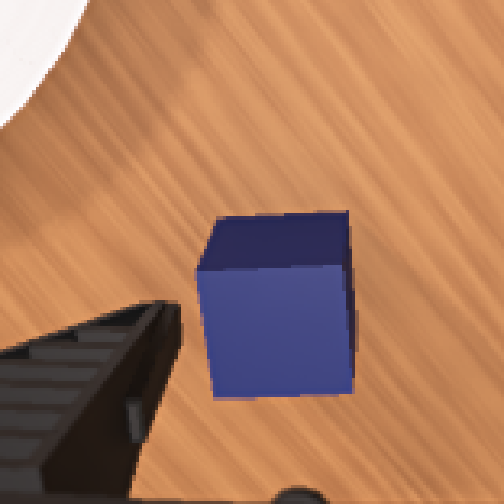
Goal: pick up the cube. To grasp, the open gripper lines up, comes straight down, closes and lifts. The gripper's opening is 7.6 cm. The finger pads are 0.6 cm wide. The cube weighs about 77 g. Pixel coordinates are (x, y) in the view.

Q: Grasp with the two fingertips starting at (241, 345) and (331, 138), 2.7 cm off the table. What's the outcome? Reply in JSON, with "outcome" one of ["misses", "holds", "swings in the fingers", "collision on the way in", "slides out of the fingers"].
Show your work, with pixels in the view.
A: Way in: a finger hits the cube at (241, 378).
Answer: {"outcome": "collision on the way in"}
